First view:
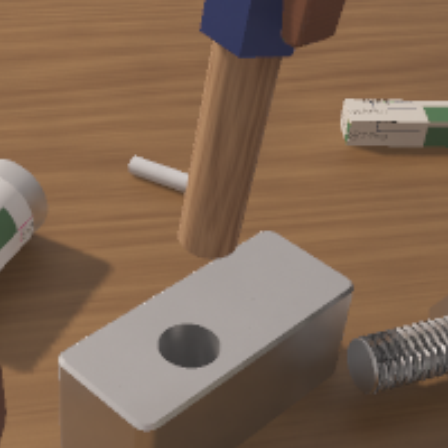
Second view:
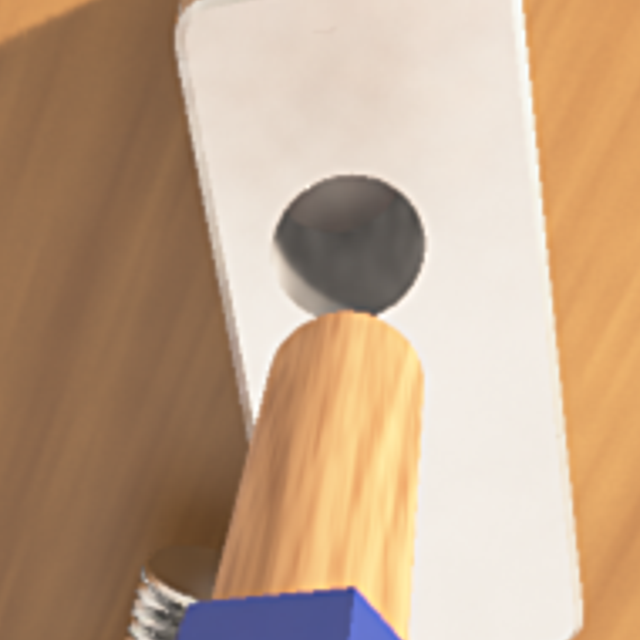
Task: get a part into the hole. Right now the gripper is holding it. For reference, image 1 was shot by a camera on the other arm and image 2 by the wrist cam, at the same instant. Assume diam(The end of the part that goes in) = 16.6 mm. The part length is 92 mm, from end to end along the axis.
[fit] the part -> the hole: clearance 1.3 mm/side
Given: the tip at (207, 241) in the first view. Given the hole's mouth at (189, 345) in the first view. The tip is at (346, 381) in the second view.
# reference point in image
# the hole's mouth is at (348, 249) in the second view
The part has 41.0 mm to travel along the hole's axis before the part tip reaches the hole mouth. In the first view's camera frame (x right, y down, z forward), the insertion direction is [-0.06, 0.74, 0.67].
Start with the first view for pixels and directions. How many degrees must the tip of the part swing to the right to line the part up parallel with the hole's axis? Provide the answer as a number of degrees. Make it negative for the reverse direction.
5
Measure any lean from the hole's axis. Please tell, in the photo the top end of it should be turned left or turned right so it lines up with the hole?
left
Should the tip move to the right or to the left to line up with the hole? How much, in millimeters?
Left, 2.3 mm
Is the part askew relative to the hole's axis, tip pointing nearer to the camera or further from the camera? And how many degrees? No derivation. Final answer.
Further, 4°
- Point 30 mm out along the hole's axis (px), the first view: (196, 269)
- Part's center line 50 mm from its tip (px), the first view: (239, 89)
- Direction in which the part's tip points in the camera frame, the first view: [-0.13, 0.68, 0.72]
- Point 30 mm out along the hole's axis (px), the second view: (360, 333)
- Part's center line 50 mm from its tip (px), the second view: (310, 611)
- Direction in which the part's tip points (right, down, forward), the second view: [0.20, -0.50, 0.84]
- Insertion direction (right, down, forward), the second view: [0.10, -0.48, 0.87]
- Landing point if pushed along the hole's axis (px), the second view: (331, 259)
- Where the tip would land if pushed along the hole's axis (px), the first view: (196, 347)
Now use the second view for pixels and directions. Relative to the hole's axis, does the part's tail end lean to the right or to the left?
Left
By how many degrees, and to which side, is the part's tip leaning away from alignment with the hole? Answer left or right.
6 degrees, right
